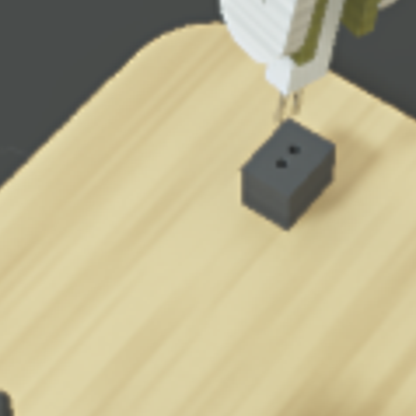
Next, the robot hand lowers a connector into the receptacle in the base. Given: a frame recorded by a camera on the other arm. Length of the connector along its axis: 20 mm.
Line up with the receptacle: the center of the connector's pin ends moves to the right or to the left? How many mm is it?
0 mm

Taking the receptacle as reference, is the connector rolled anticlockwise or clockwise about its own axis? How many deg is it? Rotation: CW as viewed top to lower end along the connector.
Can't tell exactly from this view: somewhere between 37 deg clockwise and 3 deg clockwise. I'd look again from closer, or from another side.

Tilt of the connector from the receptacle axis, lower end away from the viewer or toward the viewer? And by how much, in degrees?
6 deg toward

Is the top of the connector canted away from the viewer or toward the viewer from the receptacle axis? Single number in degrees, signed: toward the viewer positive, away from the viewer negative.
-6

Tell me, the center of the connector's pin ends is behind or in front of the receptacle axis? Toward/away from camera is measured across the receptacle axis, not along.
in front

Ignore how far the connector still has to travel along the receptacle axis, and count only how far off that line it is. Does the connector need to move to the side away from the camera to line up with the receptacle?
Yes
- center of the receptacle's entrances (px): [288, 156]
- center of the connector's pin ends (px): [286, 117]
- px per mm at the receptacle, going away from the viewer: 6.7
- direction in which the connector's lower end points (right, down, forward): [-0.16, 0.58, 0.80]
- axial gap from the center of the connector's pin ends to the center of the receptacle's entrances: 9 mm
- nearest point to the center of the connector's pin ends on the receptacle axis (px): [290, 108]
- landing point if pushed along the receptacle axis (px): [284, 164]
